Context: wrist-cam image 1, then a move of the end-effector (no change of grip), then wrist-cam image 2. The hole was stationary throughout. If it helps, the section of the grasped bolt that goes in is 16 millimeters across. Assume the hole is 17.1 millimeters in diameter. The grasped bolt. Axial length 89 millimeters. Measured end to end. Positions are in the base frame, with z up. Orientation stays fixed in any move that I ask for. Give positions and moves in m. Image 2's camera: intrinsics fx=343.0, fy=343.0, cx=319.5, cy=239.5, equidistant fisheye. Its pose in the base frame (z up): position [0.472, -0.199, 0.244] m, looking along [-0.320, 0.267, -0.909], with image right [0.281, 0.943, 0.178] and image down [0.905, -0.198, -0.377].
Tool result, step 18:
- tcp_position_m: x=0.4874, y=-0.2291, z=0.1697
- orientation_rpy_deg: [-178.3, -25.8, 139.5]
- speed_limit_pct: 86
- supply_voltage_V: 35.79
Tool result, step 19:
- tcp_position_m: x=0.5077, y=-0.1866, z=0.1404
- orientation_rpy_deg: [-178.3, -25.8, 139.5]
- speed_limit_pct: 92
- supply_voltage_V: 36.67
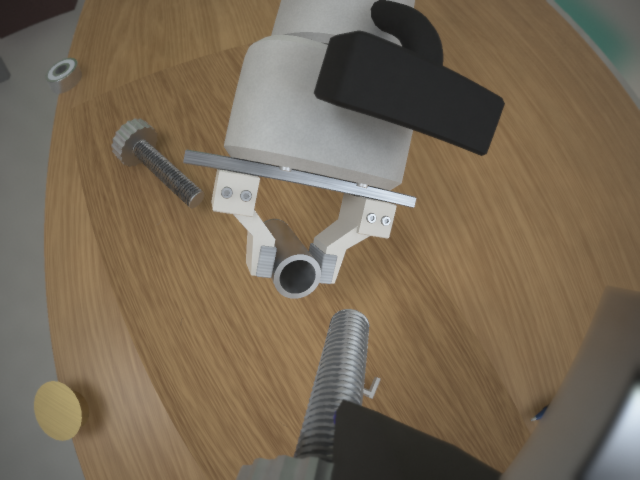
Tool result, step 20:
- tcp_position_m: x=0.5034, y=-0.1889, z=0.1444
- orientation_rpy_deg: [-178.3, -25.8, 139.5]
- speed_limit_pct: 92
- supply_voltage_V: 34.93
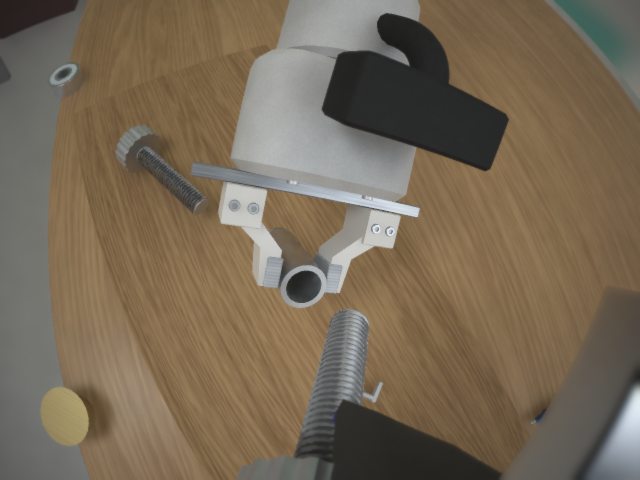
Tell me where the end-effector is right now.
x=0.5034, y=-0.1889, z=0.1444
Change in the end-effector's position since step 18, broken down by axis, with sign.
x=0.0160, y=0.0402, z=-0.0253
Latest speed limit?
92%
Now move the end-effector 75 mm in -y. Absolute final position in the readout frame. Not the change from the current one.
x=0.5034, y=-0.2639, z=0.1444
